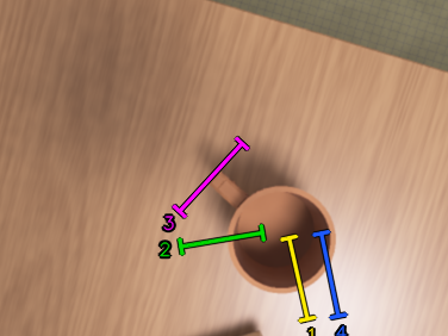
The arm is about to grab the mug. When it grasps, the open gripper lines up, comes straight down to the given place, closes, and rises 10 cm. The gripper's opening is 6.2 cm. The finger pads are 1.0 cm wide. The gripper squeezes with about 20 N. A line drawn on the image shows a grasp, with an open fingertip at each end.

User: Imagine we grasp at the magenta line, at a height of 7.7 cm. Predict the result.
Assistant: The fingers miss it, and close on air.
